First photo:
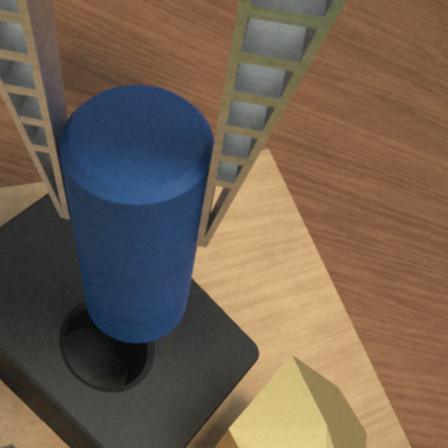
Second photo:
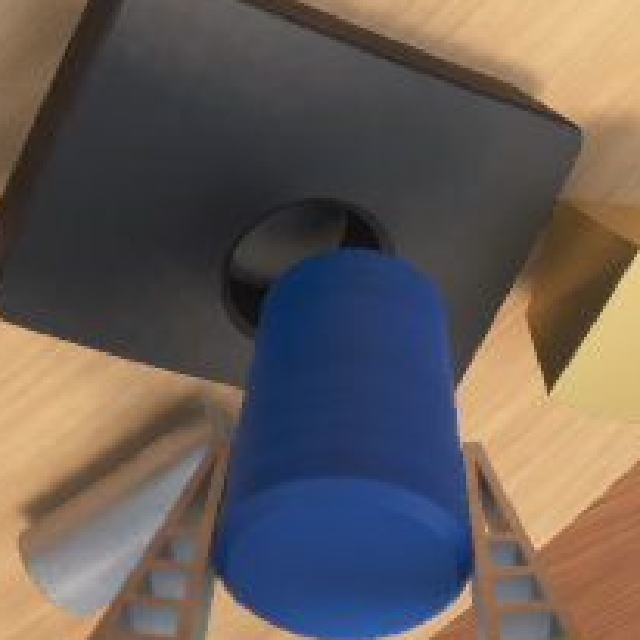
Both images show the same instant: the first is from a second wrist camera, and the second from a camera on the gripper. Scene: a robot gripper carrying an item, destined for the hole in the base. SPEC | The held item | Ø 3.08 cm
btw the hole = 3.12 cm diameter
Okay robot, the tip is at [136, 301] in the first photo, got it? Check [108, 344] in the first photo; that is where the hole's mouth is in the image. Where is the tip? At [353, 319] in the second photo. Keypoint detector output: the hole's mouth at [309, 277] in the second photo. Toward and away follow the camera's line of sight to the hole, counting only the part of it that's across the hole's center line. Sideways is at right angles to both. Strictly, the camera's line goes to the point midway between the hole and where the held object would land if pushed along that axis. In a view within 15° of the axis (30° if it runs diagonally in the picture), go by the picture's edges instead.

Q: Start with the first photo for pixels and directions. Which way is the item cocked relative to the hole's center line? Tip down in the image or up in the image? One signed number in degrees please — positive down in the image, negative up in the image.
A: +5

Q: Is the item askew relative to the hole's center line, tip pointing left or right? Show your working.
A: Tip at [136, 301]
50 mm back along its center line: [136, 180]
If it were straight, that would be at [213, 206]
The difference has a component of 72.7 px left
At about 4.31 px/mm, that's 72.7 / 4.31 = 16.9 mm
Its back end leans asin(16.9 / 50) = 20° that way, so its tip points right
Final answer: right

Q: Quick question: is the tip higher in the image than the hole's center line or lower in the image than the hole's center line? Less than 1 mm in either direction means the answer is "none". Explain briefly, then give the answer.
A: Tip at [136, 301], hole at [108, 344]
Gap along the axis ≈ 25.4 mm
Pushed straight in, it lands at [112, 331]
Its miss has a component of 13.7 px up in the image
Scale that way ≈ 2.64 px/mm
Offset = 13.7 / 2.64 = 5.2 mm
Final answer: higher

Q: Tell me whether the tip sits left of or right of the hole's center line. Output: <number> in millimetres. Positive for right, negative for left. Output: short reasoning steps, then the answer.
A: Tip at [136, 301], hole at [108, 344]
Gap along the axis ≈ 25.4 mm
Pushed straight in, it lands at [112, 331]
Its miss has a component of 3.6 px right
Scale that way ≈ 2.73 px/mm
Offset = 3.6 / 2.73 = 1.3 mm
Final answer: +1.3
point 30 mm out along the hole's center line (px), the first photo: [137, 310]
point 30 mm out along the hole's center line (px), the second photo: [362, 357]
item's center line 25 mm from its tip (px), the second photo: [349, 404]
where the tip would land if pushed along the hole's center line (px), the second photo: [309, 254]
